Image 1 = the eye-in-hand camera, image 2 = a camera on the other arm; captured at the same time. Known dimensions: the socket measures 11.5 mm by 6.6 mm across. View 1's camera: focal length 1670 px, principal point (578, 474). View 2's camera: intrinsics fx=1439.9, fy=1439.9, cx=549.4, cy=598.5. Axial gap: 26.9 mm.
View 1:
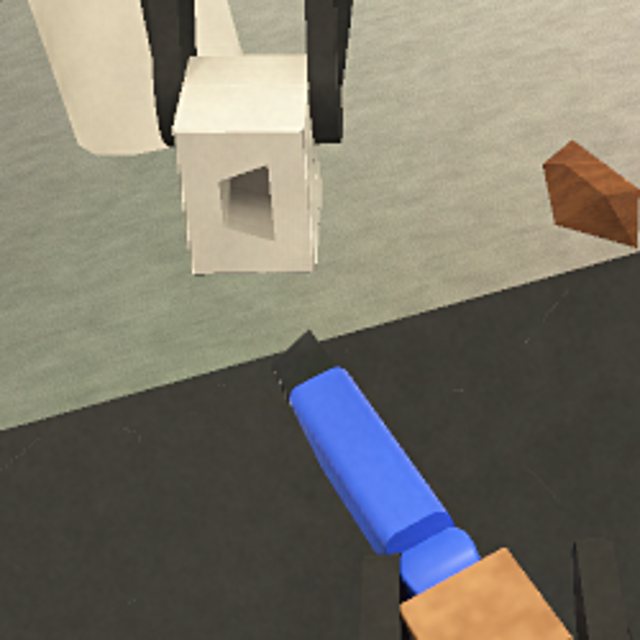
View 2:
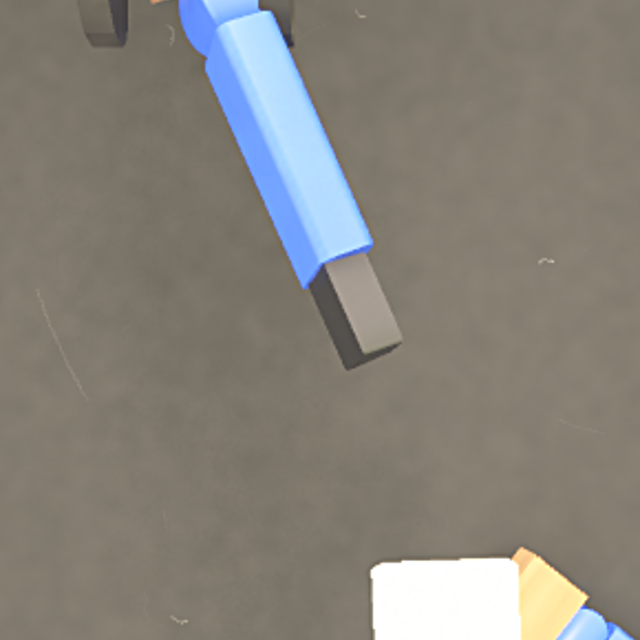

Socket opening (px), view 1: (246, 204)
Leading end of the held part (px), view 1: (301, 372)
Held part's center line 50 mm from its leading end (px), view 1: (461, 609)
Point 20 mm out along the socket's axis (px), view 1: (235, 281)
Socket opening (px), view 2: (444, 562)
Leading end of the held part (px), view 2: (376, 354)
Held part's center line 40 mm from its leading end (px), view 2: (246, 61)
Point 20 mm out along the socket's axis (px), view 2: (438, 400)
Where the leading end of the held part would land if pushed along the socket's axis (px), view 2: (385, 563)
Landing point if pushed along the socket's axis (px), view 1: (309, 262)
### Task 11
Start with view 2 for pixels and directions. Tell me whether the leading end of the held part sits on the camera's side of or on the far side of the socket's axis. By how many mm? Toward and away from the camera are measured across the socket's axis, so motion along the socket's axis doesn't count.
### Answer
Far side, 9.4 mm
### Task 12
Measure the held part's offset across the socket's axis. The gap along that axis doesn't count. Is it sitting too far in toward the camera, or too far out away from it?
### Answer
Too far out away from it
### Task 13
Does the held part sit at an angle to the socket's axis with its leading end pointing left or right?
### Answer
Right
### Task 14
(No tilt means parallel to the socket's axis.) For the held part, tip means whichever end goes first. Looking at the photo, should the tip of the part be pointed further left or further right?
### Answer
It should be pointed further left.
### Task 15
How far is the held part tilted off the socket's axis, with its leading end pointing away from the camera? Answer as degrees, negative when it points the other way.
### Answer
1
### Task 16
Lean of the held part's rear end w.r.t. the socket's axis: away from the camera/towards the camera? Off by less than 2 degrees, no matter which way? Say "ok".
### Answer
ok
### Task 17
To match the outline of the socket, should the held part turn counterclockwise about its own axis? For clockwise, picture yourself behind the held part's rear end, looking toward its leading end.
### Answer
No
